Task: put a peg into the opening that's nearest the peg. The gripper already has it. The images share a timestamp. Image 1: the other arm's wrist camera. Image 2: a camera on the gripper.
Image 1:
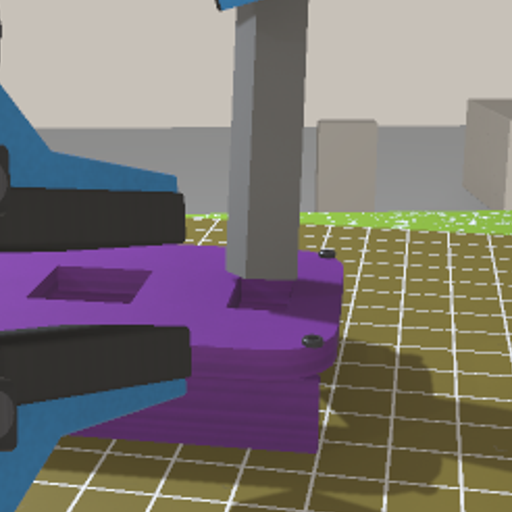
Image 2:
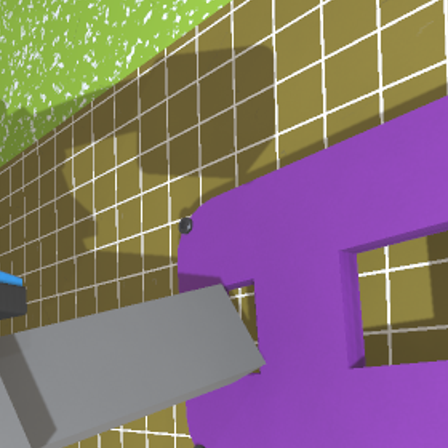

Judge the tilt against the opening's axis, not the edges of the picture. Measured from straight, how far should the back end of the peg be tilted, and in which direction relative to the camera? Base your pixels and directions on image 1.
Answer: 13°, toward the camera
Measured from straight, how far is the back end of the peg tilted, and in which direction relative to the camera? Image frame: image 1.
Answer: 13°, away from the camera
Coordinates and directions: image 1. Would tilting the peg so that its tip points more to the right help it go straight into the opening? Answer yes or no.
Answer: yes
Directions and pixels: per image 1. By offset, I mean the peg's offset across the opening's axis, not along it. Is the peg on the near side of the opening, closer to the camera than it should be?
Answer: No
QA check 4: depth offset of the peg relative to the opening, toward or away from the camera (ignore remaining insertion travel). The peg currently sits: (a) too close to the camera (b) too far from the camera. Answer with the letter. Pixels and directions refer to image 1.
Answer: b
